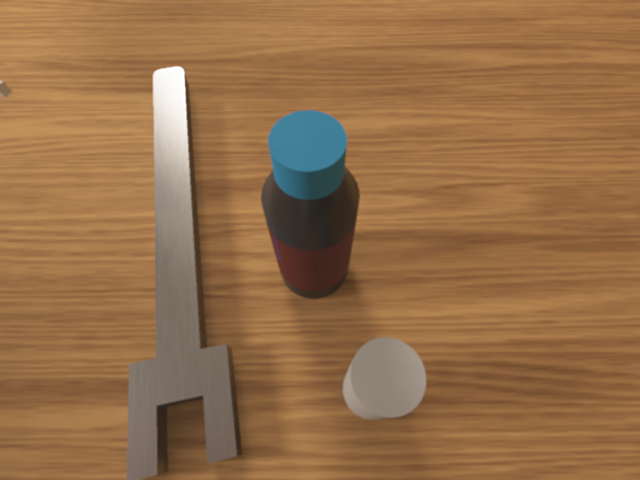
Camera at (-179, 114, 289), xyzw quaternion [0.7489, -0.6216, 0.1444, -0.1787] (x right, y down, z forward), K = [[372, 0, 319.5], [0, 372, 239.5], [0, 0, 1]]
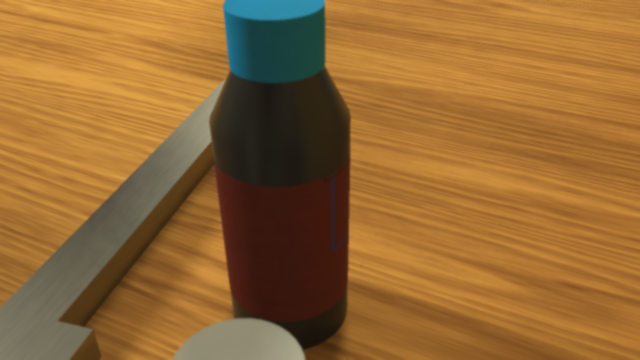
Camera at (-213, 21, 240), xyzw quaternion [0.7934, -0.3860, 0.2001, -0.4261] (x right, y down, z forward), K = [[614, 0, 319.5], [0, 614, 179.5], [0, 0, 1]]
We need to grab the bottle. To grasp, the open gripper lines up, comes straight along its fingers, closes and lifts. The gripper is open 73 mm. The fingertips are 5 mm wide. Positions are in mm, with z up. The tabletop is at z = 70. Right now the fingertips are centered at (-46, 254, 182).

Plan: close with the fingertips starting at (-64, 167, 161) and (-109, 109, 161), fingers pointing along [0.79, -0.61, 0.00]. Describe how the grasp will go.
It's held firmly, and lifts cleanly.
